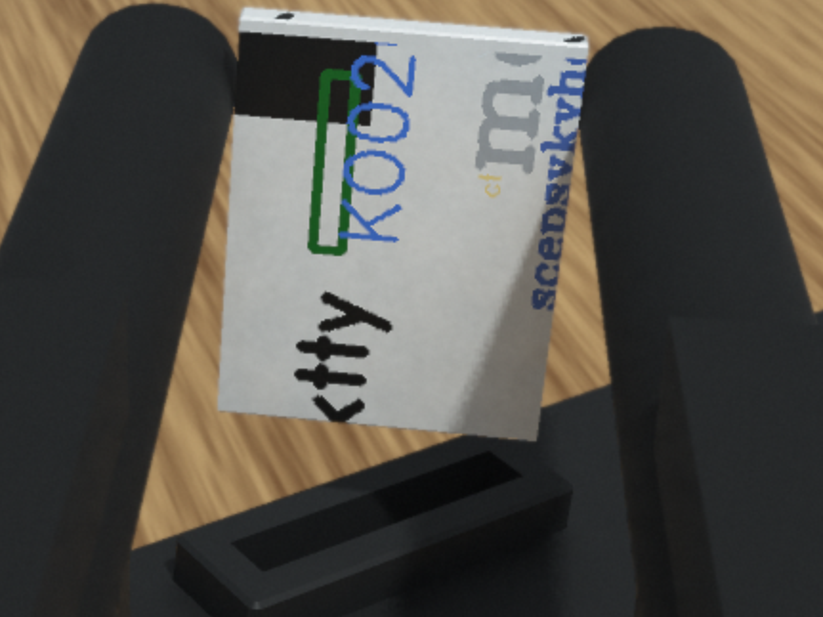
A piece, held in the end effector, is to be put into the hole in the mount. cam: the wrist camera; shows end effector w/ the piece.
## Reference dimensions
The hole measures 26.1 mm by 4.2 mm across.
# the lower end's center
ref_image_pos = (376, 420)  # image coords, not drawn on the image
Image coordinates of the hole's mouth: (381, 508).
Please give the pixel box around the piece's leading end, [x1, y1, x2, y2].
[217, 398, 536, 442]
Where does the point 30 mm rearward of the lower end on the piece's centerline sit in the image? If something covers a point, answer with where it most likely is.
(411, 52)
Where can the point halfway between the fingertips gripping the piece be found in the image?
(406, 85)
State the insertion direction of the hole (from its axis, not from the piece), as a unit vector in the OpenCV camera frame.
[-0.07, 0.90, 0.44]
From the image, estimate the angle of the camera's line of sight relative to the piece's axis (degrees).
58°
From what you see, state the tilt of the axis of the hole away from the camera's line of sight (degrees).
56°
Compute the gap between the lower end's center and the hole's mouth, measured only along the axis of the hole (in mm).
8.6 mm
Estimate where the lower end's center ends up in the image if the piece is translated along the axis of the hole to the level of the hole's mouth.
(364, 514)
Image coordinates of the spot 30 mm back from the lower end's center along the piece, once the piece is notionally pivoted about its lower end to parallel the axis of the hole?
(423, 54)
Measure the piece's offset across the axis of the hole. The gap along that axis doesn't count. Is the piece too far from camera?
No
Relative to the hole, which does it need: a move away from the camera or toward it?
away
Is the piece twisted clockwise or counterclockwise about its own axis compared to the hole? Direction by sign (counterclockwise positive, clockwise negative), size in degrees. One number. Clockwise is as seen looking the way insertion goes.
-41
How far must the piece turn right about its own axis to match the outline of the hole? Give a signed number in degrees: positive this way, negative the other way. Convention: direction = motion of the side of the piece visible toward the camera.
41
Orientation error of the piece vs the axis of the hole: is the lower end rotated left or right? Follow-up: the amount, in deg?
right, 2°
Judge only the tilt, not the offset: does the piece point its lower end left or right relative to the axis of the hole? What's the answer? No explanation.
right
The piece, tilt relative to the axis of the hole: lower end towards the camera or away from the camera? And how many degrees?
0°
